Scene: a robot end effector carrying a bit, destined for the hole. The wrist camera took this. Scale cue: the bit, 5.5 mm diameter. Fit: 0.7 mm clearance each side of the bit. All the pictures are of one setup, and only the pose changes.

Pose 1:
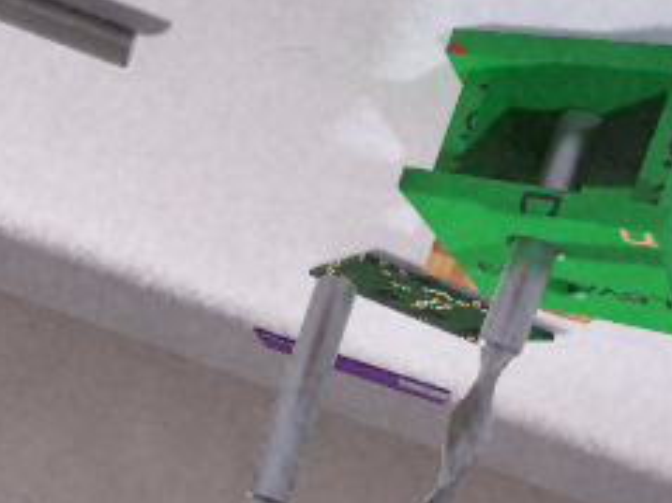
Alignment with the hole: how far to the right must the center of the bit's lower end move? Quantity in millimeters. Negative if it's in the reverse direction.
27
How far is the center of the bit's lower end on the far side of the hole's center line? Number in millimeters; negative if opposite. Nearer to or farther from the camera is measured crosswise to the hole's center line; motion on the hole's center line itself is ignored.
-13
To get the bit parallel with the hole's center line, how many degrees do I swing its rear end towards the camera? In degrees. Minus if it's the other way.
-6.6
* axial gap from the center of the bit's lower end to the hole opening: 11 mm

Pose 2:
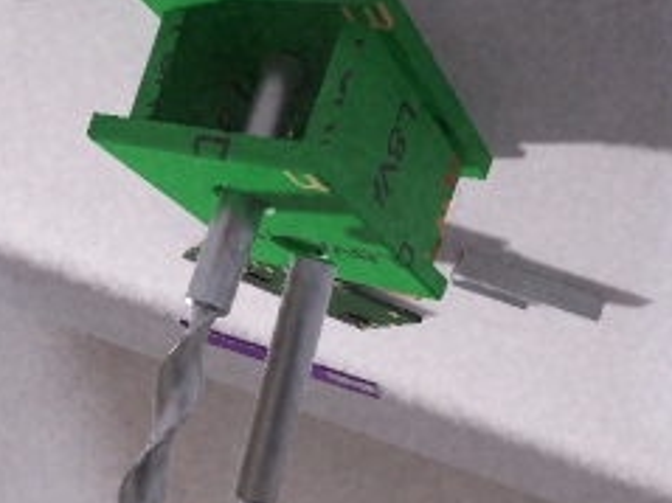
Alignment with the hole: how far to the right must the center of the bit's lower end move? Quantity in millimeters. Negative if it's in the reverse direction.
-2
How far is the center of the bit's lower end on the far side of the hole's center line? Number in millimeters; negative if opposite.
-12
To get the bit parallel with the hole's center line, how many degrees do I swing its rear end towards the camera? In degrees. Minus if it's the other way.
5.0
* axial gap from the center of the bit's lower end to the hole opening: 3 mm
